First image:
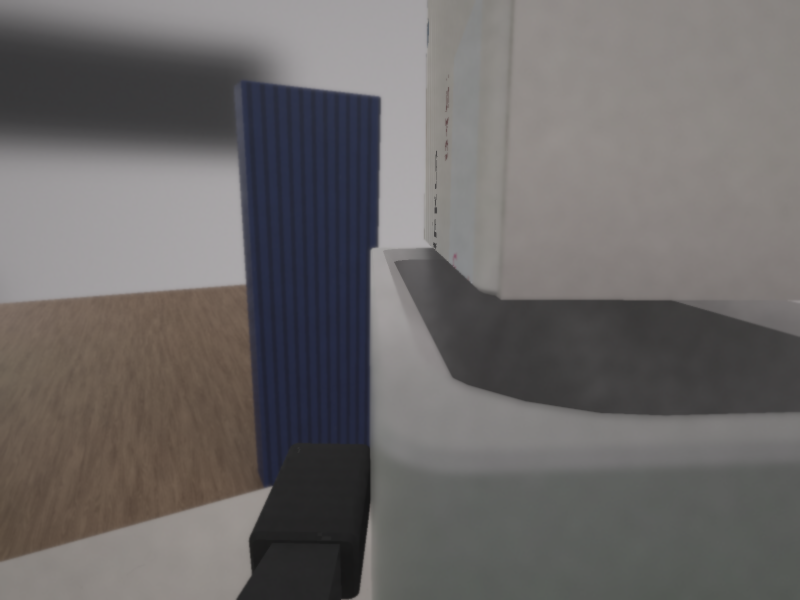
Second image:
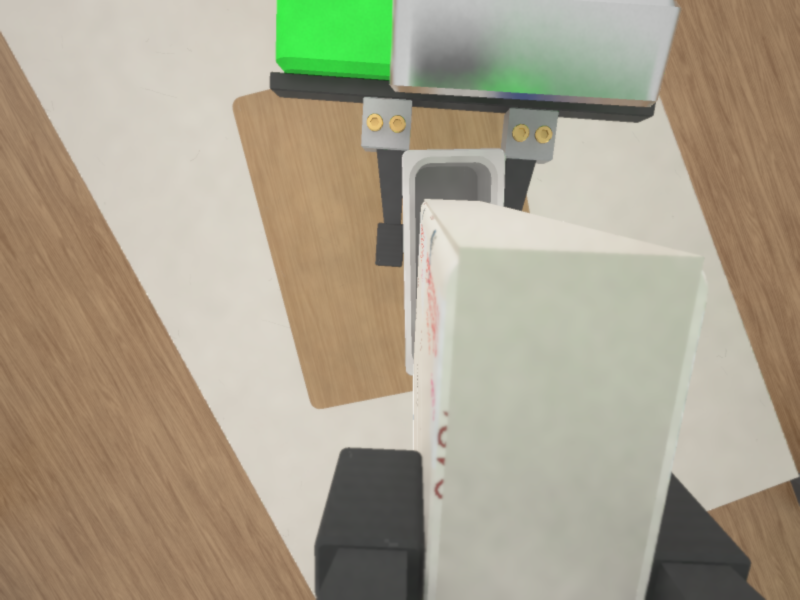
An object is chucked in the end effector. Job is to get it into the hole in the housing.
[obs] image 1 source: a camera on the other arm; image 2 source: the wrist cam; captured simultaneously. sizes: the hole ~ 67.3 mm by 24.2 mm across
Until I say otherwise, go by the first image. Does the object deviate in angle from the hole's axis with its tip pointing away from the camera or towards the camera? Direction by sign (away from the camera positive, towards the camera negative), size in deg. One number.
0
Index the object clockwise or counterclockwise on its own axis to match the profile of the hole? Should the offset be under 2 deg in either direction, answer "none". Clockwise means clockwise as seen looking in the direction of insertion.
counterclockwise
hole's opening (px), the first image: (522, 272)
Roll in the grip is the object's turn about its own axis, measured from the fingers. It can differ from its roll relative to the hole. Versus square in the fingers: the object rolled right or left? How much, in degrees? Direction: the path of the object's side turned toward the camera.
0 deg
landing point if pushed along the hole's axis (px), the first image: (515, 263)
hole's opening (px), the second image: (452, 269)
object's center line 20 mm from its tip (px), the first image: (525, 80)
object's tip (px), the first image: (516, 254)
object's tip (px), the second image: (446, 297)
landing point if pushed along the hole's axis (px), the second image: (446, 296)
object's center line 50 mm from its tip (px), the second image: (461, 348)
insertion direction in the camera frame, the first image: [-0.01, 0.98, 0.19]
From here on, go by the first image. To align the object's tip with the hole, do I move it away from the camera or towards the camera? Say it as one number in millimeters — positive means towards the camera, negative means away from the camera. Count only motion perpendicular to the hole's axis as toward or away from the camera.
9
